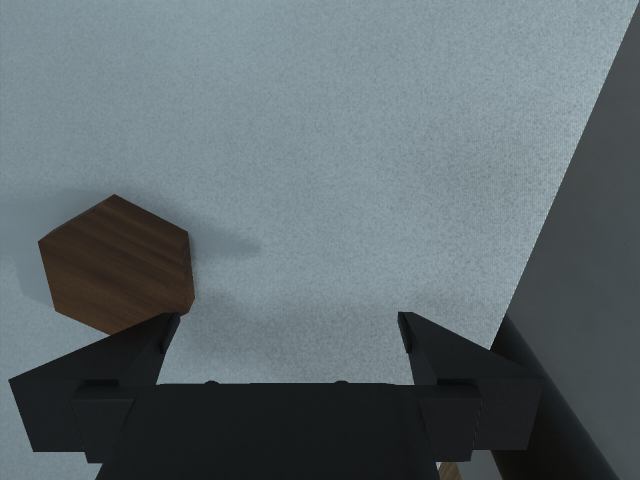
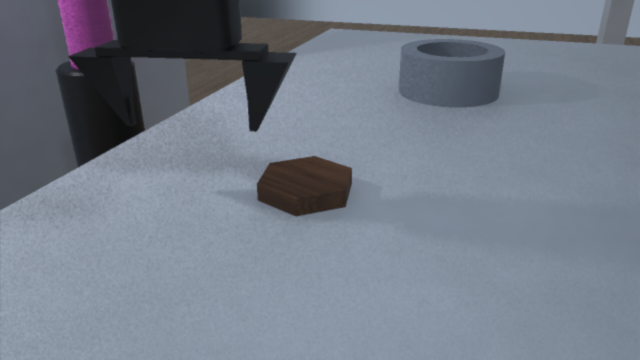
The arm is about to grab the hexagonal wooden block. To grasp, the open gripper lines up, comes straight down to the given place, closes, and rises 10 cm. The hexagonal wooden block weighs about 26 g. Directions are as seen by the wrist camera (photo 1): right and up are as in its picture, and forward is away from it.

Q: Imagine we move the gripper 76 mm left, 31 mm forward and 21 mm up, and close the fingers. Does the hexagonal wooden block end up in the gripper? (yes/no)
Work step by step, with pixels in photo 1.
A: Open fingertips: (33, 258) and (219, 258)
Their height above the table: 8 mm
Way in: clear.
The fingers overlap it by 5 mm from their tips.
Width at the pads: 61 mm
Once gripped, the pads press on it head-on.
Weight: about 26 g
Center of mass: (121, 271), 8 mm horizontally from the middle of where it's gripped
The pads can hold that.
Answer: yes
